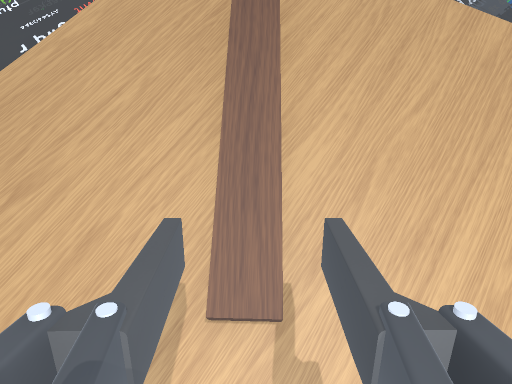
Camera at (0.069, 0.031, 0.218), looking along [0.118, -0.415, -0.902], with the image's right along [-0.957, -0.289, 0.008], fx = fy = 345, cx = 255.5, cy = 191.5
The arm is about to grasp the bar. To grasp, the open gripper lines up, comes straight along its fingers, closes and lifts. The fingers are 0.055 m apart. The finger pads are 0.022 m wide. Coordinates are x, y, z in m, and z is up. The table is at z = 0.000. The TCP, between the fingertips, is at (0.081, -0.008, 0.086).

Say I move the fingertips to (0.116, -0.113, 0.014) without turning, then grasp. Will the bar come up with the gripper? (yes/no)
yes
